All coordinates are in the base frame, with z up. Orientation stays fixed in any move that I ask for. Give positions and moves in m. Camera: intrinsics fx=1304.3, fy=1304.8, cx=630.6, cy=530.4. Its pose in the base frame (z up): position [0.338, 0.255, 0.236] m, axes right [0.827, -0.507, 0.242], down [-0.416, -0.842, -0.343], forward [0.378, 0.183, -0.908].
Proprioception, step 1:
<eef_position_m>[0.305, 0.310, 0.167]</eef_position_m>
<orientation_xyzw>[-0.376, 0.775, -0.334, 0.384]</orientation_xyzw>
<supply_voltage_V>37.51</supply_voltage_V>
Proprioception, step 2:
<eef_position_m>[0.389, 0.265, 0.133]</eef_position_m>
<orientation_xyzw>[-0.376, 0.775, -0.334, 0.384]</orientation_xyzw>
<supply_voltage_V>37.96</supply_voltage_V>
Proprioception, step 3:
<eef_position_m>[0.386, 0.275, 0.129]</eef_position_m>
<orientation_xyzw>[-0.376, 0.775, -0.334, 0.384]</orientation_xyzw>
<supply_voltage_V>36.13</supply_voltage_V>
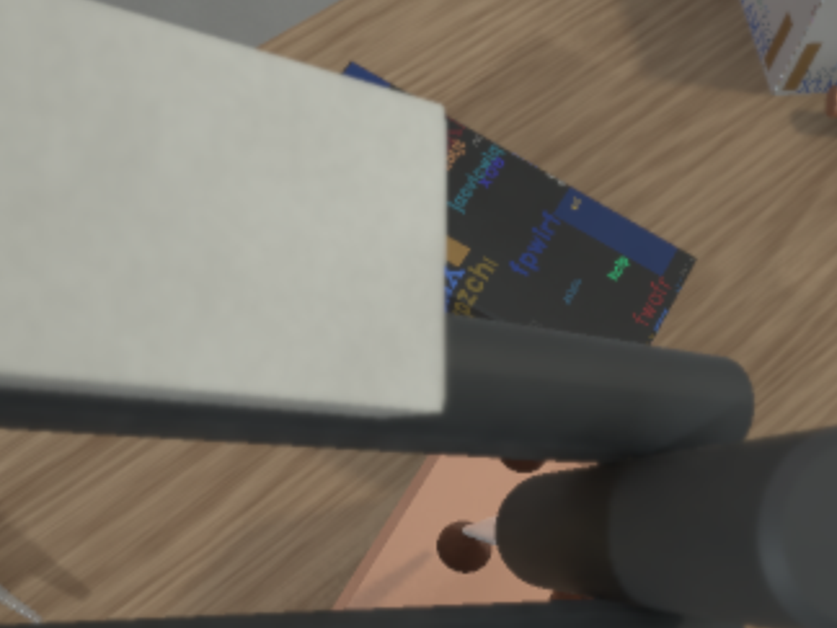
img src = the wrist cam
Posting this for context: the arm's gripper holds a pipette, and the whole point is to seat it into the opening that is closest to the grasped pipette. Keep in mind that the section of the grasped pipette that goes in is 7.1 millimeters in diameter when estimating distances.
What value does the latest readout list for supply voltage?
36.13 V

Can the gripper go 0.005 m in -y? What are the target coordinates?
[0.386, 0.270, 0.129]

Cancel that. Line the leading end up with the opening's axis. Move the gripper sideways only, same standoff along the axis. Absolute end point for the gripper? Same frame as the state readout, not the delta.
[0.386, 0.275, 0.129]
